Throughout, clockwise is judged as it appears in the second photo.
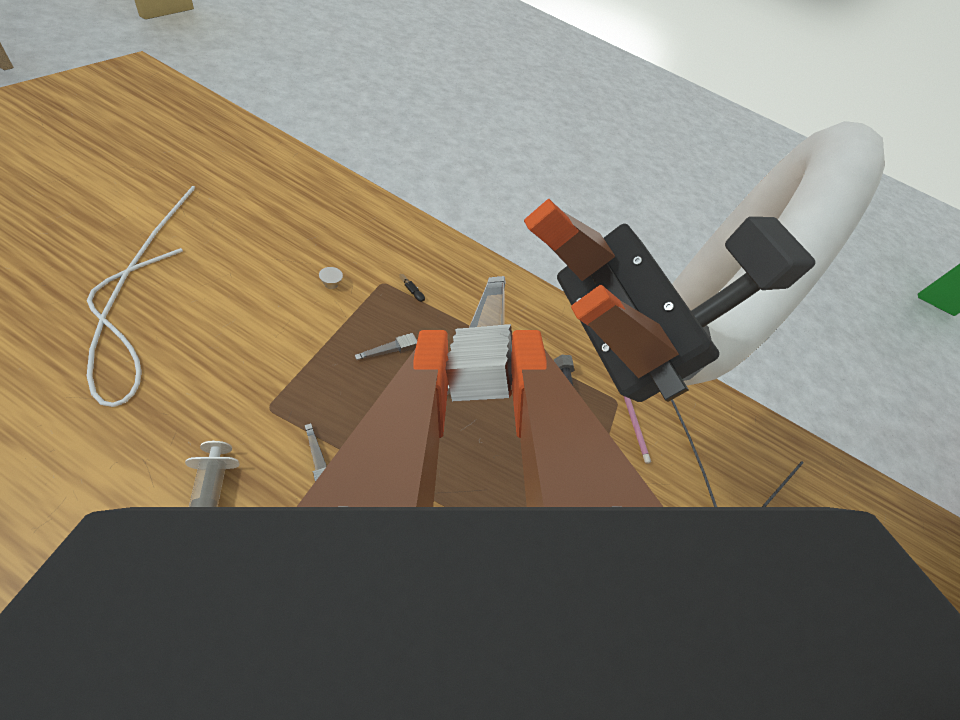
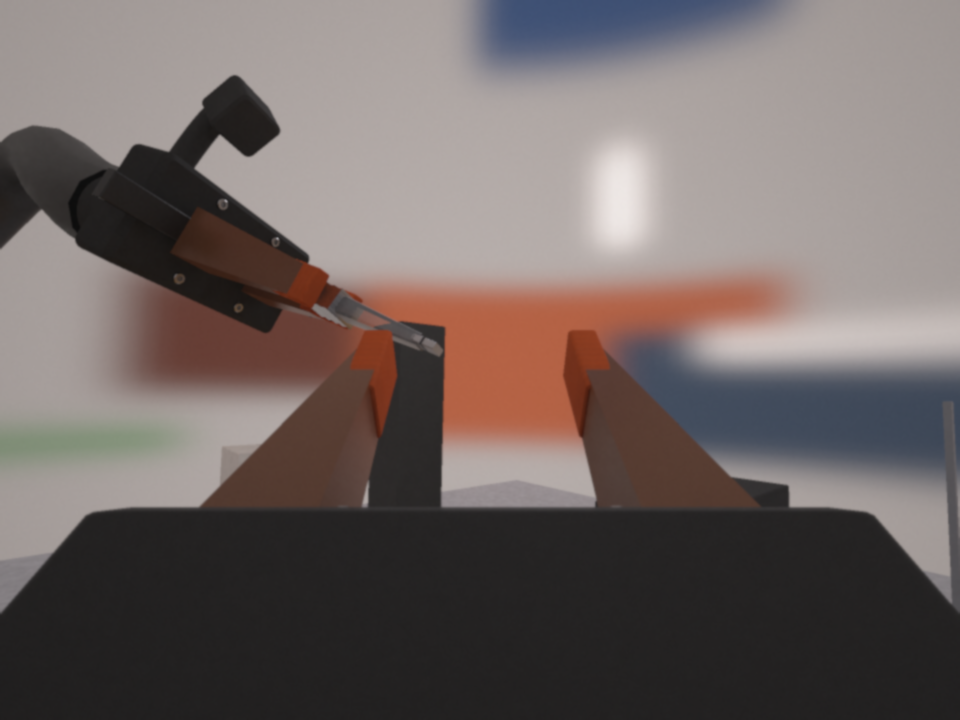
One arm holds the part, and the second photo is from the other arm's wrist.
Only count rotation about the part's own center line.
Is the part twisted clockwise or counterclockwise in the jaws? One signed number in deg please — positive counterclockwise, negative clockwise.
-8.2
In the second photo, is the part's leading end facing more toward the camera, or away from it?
toward
